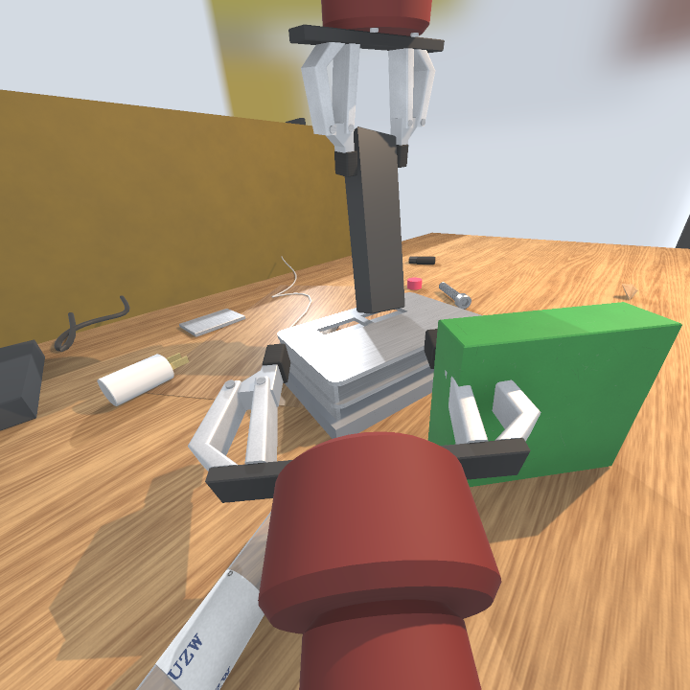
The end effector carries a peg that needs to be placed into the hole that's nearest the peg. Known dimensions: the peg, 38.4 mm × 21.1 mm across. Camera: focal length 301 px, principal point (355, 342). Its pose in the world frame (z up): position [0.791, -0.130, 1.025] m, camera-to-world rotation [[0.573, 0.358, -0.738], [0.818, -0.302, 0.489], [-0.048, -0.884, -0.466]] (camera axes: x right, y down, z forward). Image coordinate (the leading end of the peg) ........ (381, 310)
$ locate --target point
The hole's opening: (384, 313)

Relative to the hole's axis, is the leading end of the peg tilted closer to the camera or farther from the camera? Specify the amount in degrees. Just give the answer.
Closer, 14.3 deg

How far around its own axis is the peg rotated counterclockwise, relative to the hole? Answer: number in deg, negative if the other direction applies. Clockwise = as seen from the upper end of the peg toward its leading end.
+2.9

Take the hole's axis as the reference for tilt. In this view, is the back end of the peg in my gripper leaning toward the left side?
Yes

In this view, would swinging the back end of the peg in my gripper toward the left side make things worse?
Yes

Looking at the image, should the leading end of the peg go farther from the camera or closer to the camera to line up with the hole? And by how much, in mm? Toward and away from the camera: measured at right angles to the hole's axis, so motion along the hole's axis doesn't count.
Hard to tell from this view: somewhere between 1.0 mm farther and 12.0 mm farther. I'd look again from closer, or from another side.

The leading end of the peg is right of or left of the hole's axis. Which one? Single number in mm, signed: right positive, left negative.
-2.8

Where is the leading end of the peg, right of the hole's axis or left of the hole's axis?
Left

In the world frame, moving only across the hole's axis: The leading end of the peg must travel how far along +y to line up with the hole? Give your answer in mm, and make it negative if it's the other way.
+5.9

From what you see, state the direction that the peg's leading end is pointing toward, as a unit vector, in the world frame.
[0.23, -0.11, -0.97]

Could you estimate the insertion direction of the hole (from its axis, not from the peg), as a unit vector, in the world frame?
[0.00, 0.00, -1.00]

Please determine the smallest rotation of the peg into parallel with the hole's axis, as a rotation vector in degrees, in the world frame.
[6, 13, 0]
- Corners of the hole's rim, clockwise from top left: (360, 315), (392, 305), (408, 311), (374, 322)
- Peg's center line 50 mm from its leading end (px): (377, 251)
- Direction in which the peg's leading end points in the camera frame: [0.09, 0.97, 0.23]
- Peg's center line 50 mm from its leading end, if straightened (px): (380, 252)
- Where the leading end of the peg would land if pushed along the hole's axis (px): (381, 316)
